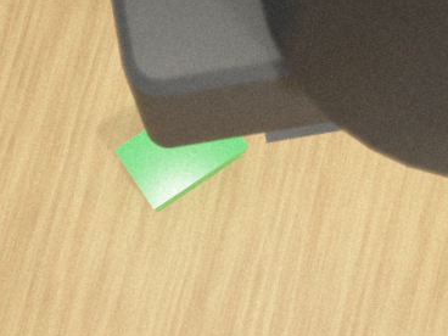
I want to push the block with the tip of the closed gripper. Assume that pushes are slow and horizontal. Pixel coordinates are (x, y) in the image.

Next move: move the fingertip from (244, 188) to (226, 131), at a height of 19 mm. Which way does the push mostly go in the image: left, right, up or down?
up

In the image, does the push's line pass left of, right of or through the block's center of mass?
Right of it

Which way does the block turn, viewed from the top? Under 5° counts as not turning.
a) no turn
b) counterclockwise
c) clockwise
b
